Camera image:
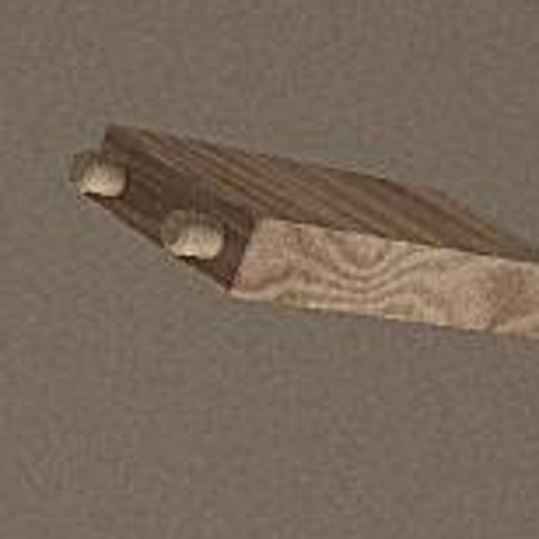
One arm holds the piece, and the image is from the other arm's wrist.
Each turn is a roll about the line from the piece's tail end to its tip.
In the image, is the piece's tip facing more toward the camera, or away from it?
Toward
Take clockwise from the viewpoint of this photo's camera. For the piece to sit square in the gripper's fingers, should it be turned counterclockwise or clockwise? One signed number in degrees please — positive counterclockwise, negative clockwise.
19.6
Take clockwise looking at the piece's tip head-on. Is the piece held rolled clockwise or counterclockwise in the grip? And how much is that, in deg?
19.6° clockwise
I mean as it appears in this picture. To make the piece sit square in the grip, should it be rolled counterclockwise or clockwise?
Counterclockwise
